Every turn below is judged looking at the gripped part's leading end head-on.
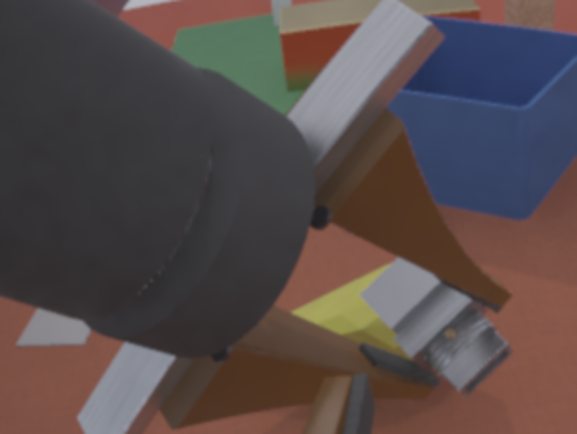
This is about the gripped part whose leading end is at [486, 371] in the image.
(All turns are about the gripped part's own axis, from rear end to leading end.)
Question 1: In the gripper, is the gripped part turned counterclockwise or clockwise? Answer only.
Clockwise

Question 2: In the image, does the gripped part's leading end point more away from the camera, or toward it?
Toward
